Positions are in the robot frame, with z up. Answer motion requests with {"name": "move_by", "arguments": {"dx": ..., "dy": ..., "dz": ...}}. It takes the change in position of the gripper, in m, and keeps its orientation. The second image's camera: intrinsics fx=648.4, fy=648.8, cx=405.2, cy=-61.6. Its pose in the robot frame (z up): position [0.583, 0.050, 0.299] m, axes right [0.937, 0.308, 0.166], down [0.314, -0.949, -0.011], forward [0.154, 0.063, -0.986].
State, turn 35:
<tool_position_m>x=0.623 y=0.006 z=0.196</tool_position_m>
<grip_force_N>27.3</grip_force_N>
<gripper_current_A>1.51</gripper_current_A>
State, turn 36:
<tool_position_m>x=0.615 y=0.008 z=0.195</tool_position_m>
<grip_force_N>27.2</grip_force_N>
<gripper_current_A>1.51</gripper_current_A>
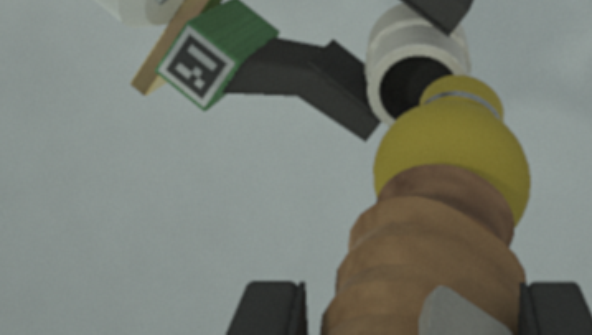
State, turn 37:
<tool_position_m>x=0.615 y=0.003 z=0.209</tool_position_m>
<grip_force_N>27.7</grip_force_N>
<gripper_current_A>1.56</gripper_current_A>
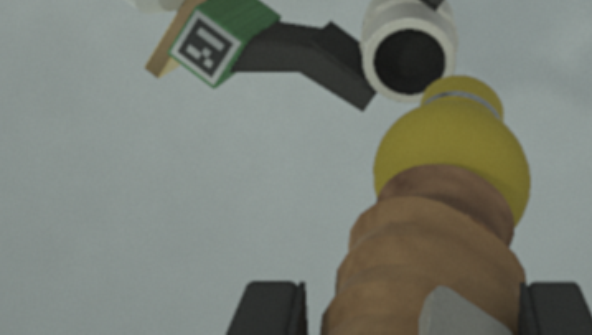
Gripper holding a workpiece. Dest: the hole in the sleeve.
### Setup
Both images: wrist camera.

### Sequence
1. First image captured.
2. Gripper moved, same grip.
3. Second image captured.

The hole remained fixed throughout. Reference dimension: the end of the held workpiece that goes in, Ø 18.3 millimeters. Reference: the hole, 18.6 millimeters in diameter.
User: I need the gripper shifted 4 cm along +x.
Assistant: {"name": "move_by", "arguments": {"dx": 0.040, "dy": 0.000, "dz": 0.000}}
